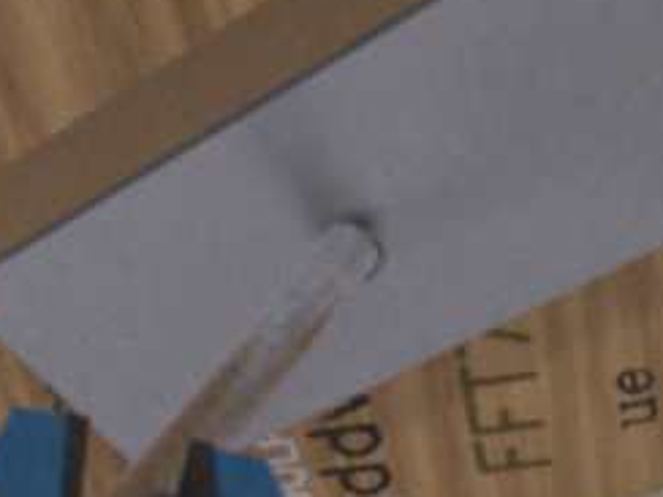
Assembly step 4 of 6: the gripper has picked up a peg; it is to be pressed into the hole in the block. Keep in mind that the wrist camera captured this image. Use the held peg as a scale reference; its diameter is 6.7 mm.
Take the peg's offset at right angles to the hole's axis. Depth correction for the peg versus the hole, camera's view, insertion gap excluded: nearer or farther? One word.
farther
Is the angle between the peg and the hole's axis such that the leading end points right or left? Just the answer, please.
right
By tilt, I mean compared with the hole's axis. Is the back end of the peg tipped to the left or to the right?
left
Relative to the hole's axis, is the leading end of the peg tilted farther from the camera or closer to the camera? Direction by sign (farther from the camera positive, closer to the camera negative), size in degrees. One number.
+8
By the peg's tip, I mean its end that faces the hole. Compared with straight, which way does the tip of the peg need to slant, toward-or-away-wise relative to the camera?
Toward the camera
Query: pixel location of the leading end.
(350, 249)
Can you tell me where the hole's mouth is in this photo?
(350, 258)
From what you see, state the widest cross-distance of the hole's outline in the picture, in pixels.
59
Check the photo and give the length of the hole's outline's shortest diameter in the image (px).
46
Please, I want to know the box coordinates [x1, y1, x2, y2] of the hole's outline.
[321, 235, 380, 281]
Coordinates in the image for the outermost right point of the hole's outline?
(380, 258)
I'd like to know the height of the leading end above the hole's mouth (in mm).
1.5
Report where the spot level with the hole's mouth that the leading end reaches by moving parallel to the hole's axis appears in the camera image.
(350, 241)
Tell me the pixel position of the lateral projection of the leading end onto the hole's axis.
(350, 266)
